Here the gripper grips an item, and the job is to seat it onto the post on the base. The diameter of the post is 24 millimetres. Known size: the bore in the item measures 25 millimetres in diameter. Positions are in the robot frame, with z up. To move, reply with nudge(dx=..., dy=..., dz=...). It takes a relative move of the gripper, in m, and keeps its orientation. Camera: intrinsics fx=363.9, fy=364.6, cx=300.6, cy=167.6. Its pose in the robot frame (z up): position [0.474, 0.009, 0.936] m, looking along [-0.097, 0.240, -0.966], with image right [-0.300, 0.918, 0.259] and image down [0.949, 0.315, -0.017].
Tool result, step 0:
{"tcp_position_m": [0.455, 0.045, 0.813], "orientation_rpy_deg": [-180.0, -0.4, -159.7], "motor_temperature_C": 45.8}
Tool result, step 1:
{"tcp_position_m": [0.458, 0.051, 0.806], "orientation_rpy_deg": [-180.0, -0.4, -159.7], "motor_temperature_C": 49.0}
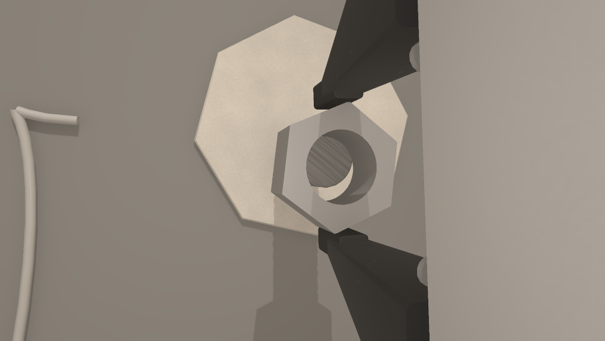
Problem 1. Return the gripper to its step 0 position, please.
nudge(dx=-0.003, dy=-0.006, dz=0.007)

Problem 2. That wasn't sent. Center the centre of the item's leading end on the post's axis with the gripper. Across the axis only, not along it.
nudge(dx=-0.005, dy=0.000, dz=0.000)

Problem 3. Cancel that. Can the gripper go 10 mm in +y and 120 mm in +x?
nudge(dx=0.120, dy=0.010, dz=0.000)

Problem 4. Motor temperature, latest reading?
49.0 C
